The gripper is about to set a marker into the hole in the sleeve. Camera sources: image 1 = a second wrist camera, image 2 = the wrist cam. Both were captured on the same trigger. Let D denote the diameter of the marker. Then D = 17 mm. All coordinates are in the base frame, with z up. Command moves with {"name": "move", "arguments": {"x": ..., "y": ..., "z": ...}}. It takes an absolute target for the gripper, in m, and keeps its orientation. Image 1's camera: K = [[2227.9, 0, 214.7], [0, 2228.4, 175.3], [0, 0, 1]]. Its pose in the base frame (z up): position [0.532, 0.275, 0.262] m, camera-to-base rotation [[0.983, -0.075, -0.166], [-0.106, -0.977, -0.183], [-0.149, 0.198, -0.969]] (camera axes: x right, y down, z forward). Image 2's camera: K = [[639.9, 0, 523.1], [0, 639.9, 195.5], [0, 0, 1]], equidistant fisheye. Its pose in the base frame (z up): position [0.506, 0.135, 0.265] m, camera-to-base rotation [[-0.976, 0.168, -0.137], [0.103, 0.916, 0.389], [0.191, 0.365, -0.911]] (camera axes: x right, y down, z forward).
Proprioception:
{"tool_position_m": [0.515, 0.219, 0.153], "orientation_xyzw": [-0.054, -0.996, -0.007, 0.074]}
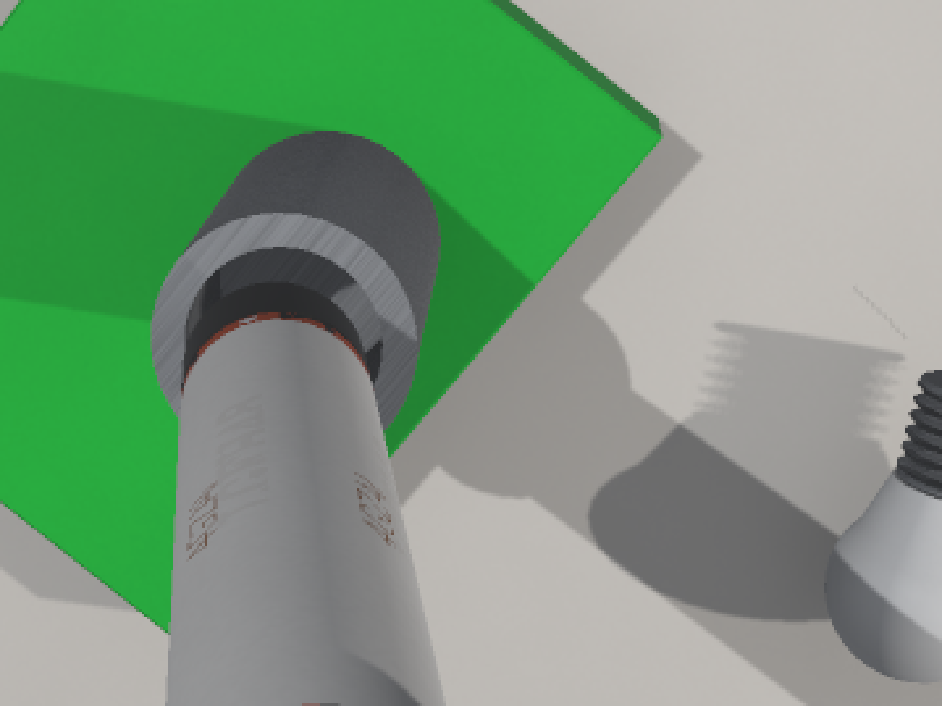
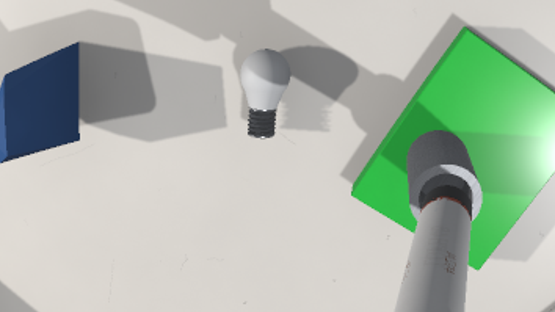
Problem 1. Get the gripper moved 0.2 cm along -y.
{"name": "move", "arguments": {"x": 0.515, "y": 0.217, "z": 0.153}}
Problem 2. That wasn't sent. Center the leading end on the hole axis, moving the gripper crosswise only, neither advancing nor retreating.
{"name": "move", "arguments": {"x": 0.515, "y": 0.219, "z": 0.153}}
